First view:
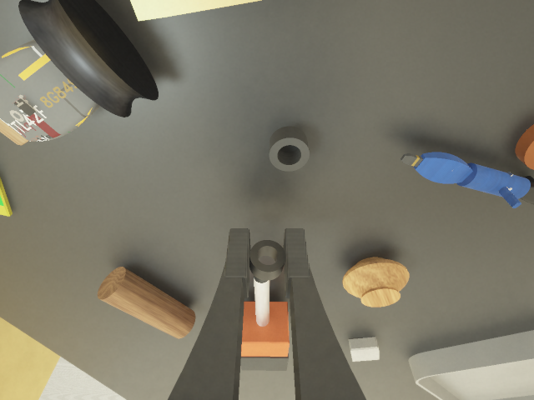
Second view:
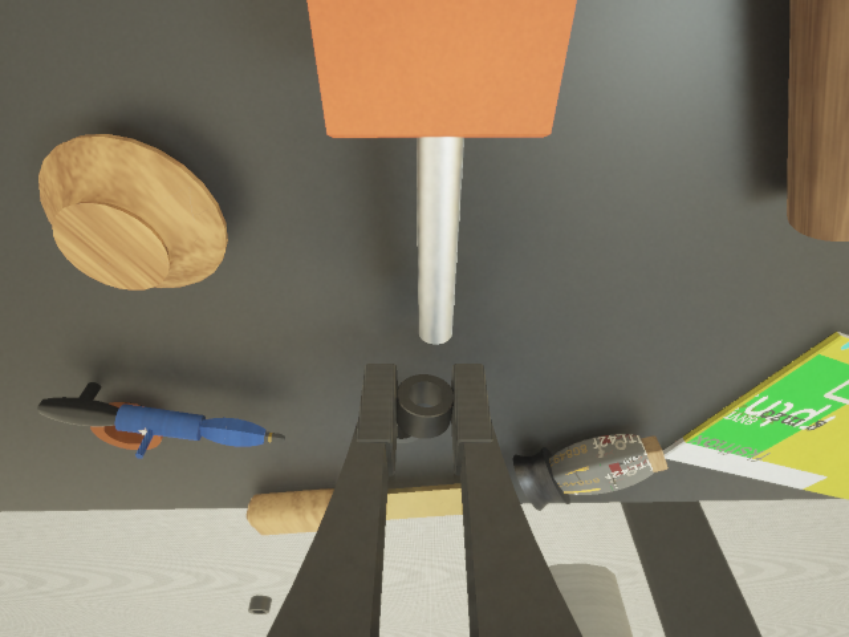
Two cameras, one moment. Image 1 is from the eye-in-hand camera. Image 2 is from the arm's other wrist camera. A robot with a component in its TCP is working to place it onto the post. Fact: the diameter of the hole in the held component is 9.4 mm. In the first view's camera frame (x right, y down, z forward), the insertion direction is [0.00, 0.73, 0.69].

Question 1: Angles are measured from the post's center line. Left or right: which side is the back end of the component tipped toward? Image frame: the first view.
Right

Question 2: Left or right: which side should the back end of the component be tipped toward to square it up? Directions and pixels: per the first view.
Left

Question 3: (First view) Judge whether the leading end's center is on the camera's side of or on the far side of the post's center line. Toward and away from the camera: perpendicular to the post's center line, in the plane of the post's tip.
camera's side

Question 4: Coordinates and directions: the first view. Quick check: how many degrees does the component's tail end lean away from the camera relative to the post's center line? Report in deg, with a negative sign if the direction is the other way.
-6
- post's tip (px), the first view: (261, 275)
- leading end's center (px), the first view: (266, 264)
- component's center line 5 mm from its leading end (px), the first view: (267, 259)
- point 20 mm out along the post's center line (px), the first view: (261, 253)
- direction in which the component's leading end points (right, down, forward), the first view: [-0.08, 0.64, 0.76]
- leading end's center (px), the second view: (425, 394)
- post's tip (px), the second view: (435, 331)
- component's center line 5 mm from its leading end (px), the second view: (424, 406)
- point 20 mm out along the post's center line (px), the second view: (434, 382)
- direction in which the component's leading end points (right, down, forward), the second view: [0.08, -0.79, -0.60]
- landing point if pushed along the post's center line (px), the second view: (426, 347)
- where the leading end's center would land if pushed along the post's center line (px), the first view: (266, 285)
